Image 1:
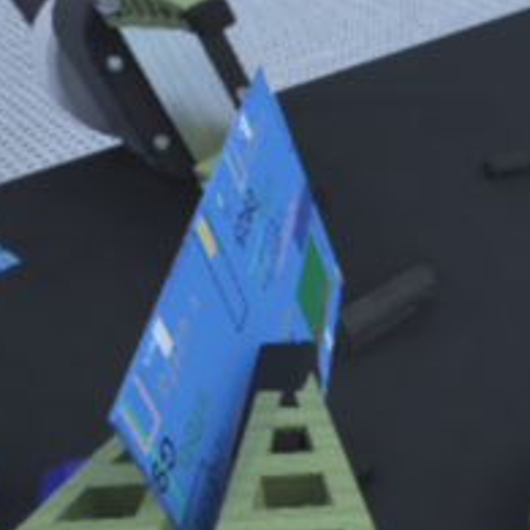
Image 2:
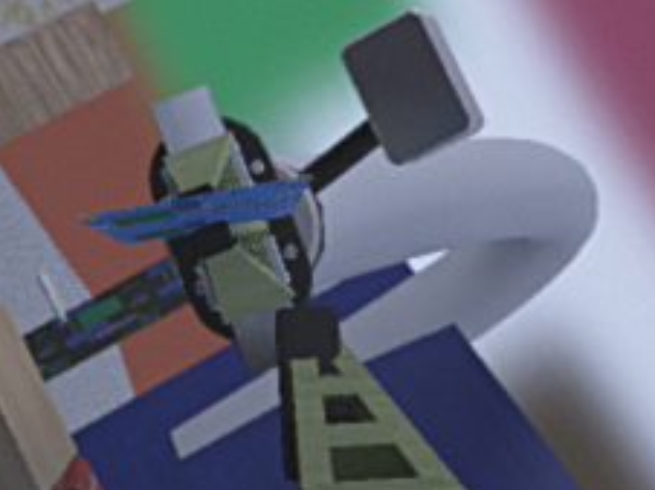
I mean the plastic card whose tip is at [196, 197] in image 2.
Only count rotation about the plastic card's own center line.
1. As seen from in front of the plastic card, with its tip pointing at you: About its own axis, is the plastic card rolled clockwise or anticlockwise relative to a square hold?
clockwise

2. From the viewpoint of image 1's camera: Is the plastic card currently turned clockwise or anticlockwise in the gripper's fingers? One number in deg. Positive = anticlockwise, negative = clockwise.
11

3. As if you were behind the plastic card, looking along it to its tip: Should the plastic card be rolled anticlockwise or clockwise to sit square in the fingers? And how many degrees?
clockwise, 11 deg
